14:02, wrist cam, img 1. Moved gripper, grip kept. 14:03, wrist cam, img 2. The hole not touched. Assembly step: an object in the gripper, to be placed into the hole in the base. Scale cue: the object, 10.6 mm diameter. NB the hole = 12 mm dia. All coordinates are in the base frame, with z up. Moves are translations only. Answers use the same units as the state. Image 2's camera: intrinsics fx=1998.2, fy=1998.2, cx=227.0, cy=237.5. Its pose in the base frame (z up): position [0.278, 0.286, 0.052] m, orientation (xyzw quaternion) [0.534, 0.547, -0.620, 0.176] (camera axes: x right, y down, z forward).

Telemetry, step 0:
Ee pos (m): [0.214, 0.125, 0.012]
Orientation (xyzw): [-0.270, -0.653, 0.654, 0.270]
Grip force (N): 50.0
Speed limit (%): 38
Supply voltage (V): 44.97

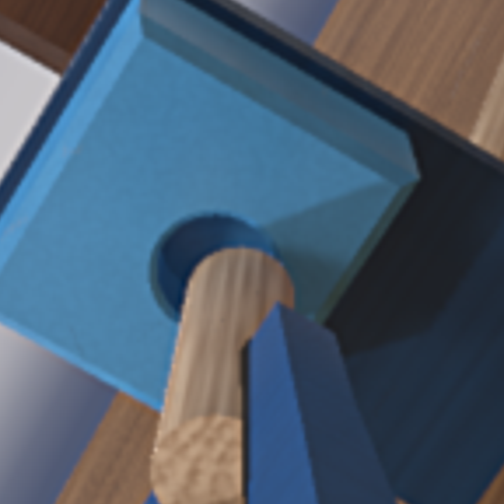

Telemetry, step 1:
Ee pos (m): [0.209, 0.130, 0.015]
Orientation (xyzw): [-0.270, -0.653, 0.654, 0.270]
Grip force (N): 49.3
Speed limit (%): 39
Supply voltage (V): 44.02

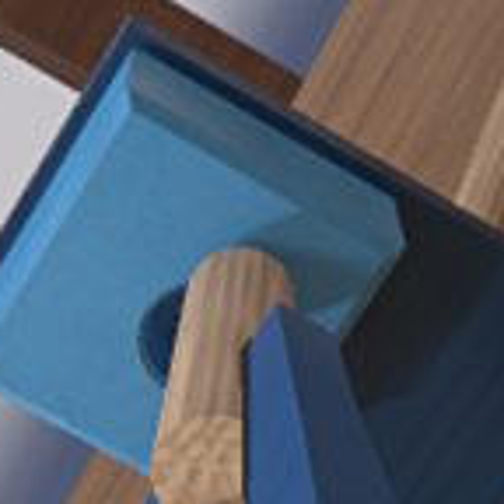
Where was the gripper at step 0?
[0.214, 0.125, 0.012]

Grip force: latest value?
49.3 N
